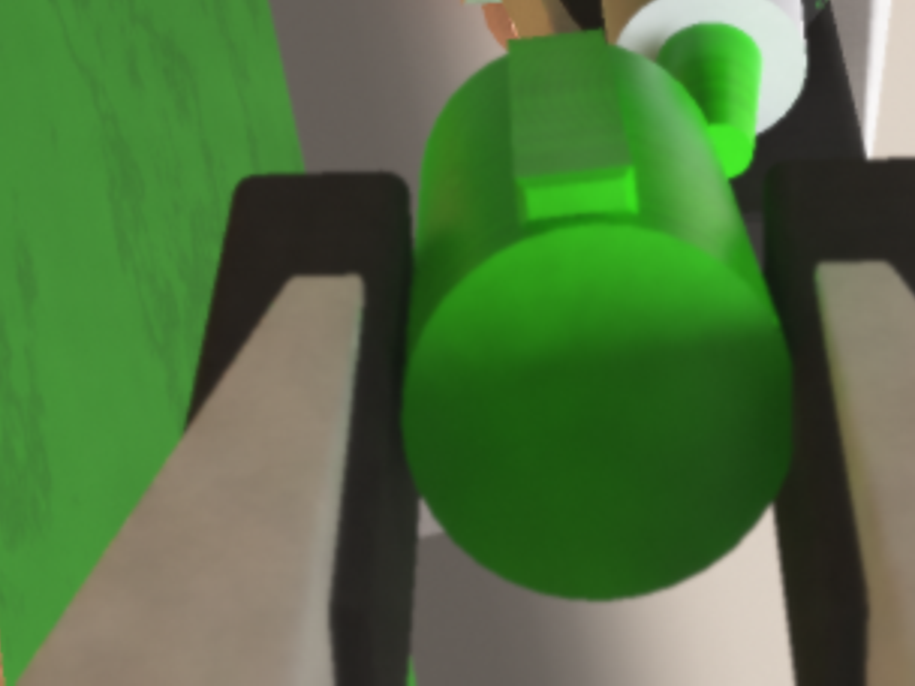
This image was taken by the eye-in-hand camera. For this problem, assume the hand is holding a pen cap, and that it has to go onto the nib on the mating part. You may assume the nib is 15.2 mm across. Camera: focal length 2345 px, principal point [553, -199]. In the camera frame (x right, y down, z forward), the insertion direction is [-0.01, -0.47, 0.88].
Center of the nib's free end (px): [718, 152]
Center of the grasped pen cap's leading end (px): [570, 183]
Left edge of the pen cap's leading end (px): [420, 195]
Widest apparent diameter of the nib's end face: 68 px
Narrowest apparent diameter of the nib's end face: 55 px
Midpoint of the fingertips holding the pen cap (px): [589, 302]
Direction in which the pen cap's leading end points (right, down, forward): [-0.03, -0.14, 0.99]
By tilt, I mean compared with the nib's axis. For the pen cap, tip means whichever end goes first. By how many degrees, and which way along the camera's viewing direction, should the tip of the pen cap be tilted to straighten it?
20° toward the camera
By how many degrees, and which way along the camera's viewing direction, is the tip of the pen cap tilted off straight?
20° away from the camera
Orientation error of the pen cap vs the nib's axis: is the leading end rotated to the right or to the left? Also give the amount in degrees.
Left, 3°
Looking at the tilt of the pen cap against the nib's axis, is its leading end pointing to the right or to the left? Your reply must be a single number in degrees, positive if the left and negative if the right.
3
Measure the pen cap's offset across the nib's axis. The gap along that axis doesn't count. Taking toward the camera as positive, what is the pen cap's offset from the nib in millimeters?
1.1 mm
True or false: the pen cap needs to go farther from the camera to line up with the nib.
True
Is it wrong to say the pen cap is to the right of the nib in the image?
Yes
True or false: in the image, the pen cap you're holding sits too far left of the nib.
True
